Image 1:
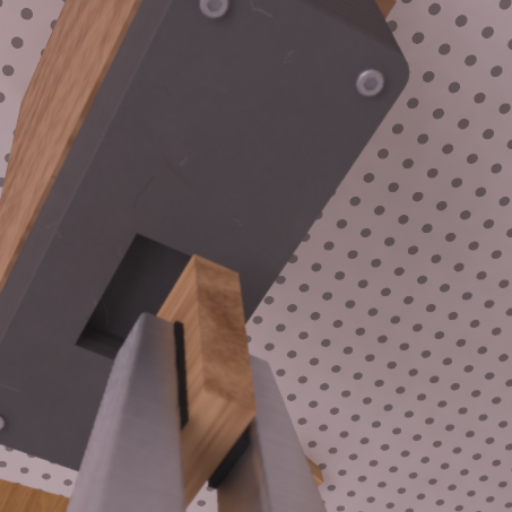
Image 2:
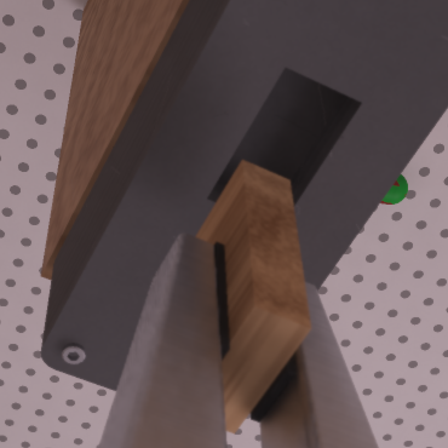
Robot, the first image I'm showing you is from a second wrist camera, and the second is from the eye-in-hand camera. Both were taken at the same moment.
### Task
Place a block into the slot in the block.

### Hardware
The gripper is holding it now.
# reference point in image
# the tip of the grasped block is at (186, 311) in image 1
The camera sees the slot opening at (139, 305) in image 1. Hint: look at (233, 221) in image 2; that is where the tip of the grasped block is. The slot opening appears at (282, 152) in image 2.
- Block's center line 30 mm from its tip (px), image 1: (193, 431)
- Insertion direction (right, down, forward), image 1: [-0.01, -0.63, 0.78]
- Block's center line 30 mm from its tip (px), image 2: (242, 349)
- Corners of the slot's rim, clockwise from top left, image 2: (285, 67), (362, 102), (279, 229), (206, 198)
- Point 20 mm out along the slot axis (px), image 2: (292, 224)
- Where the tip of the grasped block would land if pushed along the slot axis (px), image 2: (231, 184)
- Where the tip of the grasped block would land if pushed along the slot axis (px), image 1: (184, 276)
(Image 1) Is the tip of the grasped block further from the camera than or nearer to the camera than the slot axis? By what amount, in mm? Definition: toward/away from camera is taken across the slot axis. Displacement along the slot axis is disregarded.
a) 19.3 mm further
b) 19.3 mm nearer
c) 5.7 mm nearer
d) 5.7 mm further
c
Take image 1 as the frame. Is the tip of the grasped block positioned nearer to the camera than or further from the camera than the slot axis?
Nearer
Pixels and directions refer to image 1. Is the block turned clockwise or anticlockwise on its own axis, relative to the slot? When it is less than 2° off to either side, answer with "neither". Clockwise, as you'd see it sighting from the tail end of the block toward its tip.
neither
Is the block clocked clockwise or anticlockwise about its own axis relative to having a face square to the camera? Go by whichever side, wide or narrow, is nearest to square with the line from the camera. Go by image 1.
Clockwise
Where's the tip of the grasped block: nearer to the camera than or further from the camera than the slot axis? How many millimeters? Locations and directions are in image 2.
Further, 4.9 mm
